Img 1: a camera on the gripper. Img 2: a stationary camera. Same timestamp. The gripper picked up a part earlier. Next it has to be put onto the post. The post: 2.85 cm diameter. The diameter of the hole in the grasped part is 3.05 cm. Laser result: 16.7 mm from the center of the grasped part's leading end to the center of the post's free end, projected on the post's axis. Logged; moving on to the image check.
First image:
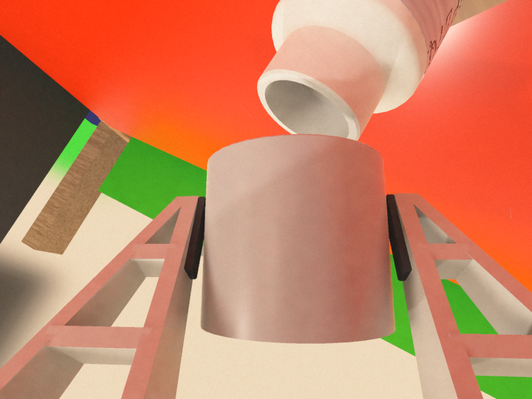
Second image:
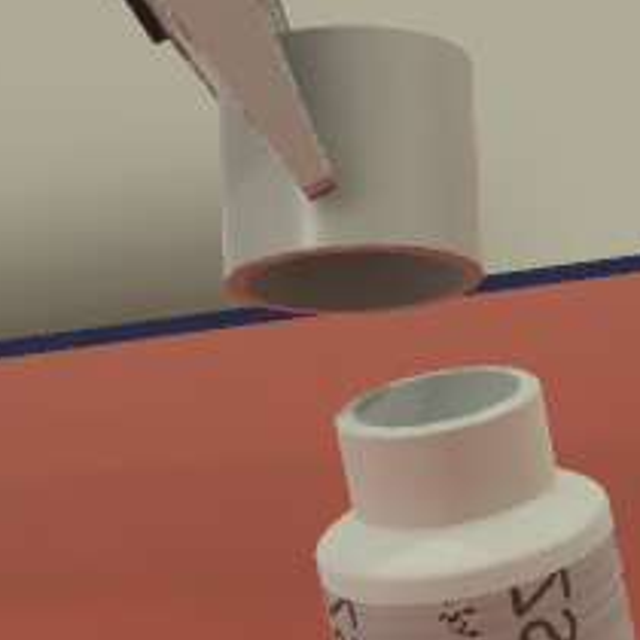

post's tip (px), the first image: (305, 115)
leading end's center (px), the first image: (293, 167)
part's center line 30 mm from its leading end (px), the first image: (295, 318)
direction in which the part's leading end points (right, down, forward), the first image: [0.01, -0.98, 0.21]
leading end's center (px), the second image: (355, 282)
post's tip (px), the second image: (436, 398)
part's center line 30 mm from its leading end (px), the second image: (346, 75)
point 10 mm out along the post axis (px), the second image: (423, 329)
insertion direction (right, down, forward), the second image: [0.15, 0.95, 0.29]
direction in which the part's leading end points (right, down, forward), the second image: [0.08, 0.97, -0.23]
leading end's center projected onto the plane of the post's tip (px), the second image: (378, 396)
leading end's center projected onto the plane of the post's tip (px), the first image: (330, 105)

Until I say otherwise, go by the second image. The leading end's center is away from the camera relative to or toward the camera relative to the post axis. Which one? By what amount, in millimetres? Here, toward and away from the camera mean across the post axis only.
away, 6.8 mm

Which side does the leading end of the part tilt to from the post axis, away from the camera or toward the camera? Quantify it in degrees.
toward, 29 deg

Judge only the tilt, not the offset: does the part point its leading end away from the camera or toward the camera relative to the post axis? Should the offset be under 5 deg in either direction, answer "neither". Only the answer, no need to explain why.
toward

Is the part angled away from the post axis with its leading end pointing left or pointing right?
left

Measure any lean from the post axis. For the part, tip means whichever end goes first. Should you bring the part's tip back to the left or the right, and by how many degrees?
The right, 8°

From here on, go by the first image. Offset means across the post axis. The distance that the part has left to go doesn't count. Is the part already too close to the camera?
Yes

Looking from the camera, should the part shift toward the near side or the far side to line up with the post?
Far side
